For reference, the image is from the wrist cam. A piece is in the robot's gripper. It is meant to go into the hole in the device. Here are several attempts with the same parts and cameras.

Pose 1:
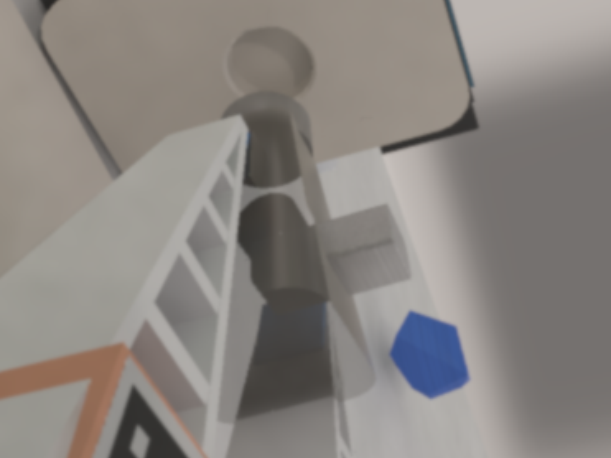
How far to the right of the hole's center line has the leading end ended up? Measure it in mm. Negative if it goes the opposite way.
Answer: 2.0
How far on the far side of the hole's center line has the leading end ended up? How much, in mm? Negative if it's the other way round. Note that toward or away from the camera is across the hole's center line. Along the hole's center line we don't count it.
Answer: 4.6
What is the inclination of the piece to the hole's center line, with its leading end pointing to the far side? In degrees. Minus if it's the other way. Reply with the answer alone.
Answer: -8
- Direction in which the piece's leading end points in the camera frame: [-0.10, -0.63, 0.77]

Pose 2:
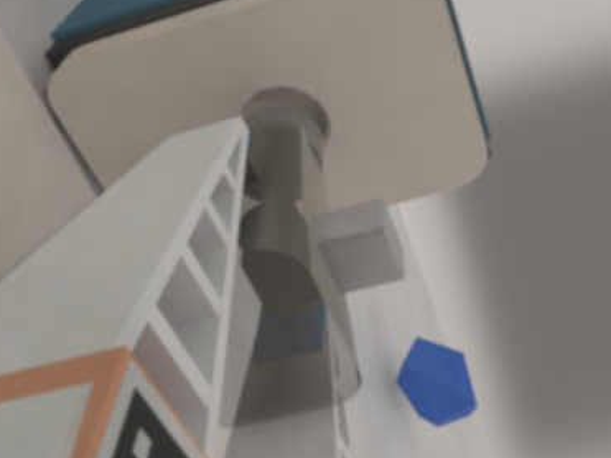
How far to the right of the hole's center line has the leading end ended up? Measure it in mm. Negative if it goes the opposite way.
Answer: 0.0
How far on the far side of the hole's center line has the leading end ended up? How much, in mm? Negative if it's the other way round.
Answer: 0.0
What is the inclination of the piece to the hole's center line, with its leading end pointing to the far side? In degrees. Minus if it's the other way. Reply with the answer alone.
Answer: 0
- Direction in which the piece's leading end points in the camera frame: [0.00, -0.49, 0.87]

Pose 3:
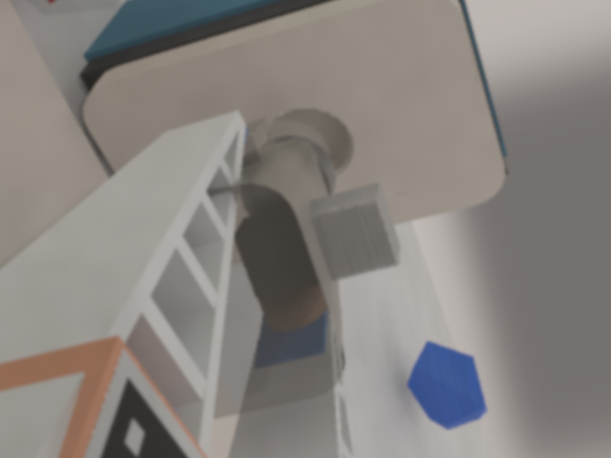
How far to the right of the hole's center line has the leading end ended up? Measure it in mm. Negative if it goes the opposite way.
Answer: -2.4
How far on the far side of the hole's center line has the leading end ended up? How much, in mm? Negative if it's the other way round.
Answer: 1.5
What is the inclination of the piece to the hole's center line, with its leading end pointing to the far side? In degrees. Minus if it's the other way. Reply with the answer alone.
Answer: 16
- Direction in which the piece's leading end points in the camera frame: [0.09, -0.22, 0.97]

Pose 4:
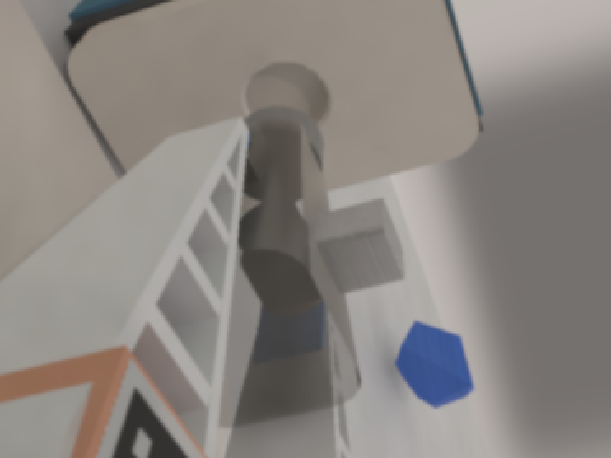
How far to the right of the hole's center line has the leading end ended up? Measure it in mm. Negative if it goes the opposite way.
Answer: 0.2
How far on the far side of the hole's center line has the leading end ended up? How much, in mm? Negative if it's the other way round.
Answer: -0.1
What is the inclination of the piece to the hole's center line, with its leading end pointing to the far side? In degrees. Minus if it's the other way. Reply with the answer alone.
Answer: 0
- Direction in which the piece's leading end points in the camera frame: [0.00, -0.49, 0.87]

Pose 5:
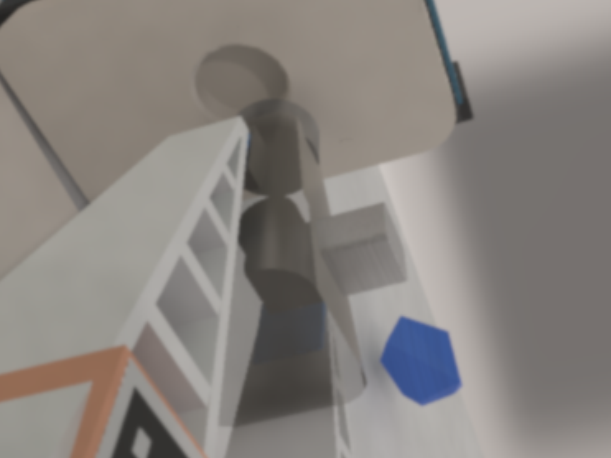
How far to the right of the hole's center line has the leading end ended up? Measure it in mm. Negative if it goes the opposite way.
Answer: 9.6
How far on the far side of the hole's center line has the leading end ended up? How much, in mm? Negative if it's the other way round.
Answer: 6.9
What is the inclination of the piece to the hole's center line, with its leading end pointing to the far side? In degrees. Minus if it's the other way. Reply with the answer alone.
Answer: -3
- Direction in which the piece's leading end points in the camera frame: [-0.03, -0.56, 0.83]

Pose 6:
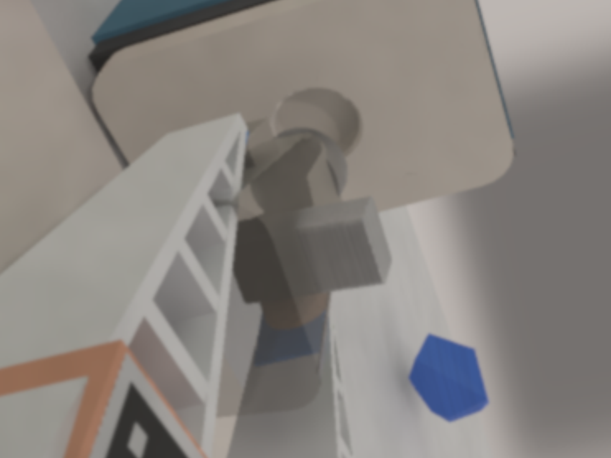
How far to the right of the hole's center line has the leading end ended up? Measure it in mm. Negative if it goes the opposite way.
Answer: -1.5
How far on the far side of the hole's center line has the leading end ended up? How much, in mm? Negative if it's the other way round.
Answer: 2.8
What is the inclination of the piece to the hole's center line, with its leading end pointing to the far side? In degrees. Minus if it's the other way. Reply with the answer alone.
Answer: 10
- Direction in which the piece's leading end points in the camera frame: [0.20, -0.29, 0.93]

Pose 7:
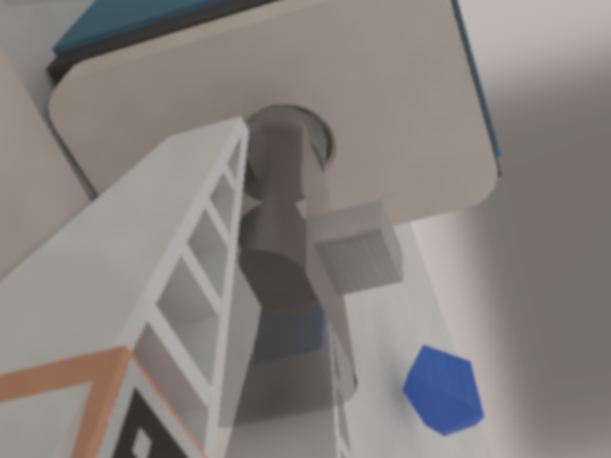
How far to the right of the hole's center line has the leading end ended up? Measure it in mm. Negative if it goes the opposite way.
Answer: -1.2
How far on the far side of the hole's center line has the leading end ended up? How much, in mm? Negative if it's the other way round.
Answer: -1.4
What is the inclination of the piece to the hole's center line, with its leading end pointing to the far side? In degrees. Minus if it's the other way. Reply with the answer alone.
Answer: 0
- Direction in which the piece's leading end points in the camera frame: [0.02, -0.49, 0.87]
